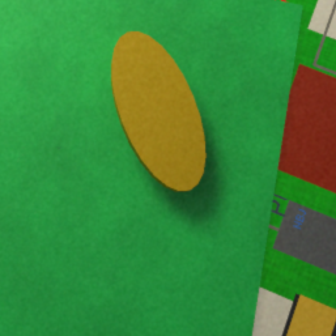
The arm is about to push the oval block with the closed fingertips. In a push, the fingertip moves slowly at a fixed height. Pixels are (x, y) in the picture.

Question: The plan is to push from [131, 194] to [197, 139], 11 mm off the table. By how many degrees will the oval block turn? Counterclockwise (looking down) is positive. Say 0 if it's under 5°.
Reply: 34
